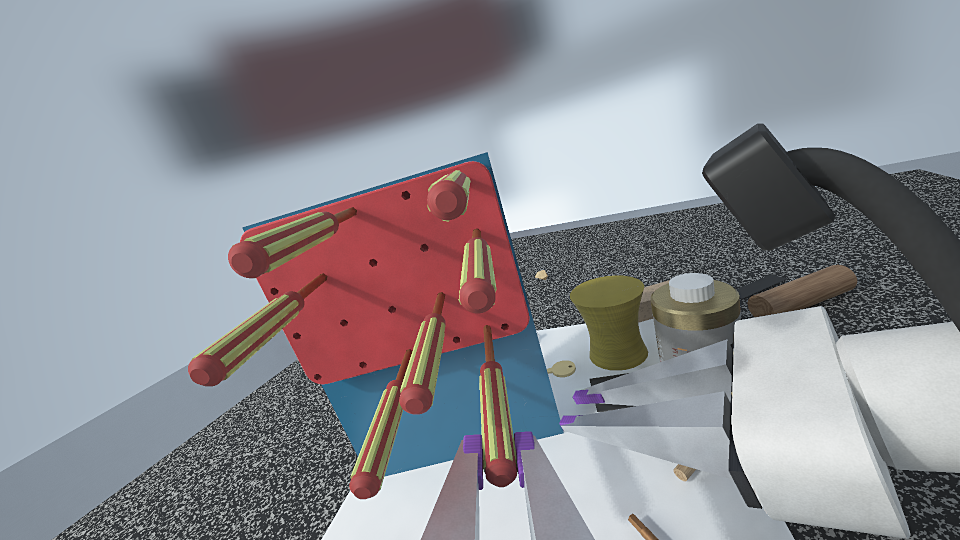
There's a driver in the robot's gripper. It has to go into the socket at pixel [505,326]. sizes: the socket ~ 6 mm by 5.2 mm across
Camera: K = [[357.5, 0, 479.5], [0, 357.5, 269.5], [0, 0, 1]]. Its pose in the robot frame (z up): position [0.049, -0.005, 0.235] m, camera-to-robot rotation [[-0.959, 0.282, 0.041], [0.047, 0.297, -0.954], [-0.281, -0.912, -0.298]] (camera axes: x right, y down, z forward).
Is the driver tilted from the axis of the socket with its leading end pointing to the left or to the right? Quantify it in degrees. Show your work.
Leading end at [487, 327]
50 mm back along its center line: [491, 371]
If it were straight, that would be at [489, 368]
The difference has a component of 1.1 px to the right
At about 1.74 px/mm, that's 1.1 / 1.74 = 0.6 mm
Its back end leans asin(0.6 / 50) = 1° that way, so its leading end points to the left
=> 1° left
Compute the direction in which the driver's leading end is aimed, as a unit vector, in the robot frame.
[-0.03, -1.00, 0.05]
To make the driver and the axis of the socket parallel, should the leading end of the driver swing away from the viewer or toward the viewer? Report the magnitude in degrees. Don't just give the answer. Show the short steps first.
If it were straight, the driver would be seen about 27° from end-on
It's seen about 30° from end-on
Its back end leans 30 - 27 = 3° away from the viewer, so its leading end points toward the viewer
=> 3° away
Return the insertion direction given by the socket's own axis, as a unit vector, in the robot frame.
[-0.04, -1.00, 0.00]
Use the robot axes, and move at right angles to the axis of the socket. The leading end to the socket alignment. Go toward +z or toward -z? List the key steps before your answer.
Move to the right ≈ 12.6 mm, along [-0.99, 0.04, -0.16]
Move away from the viewer ≈ 1.0 mm, along [0.16, -0.01, -0.99]
z: 12.6 × -0.16 + 1.0 × -0.99 = -3.0 mm
=> -z
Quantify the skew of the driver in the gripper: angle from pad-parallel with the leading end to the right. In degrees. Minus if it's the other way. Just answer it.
-1
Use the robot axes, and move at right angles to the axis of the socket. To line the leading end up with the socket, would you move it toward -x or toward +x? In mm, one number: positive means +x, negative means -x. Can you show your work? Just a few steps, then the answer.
Move to the right ≈ 12.6 mm, along [-0.99, 0.04, -0.16]
Move away from the viewer ≈ 1.0 mm, along [0.16, -0.01, -0.99]
x: 12.6 × -0.99 + 1.0 × 0.16 = -12.3 mm
=> -12.3
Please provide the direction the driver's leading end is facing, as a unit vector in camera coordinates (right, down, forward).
[-0.03, -0.35, 0.93]
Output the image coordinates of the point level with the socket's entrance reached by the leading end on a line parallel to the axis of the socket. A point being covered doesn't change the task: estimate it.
[487, 327]
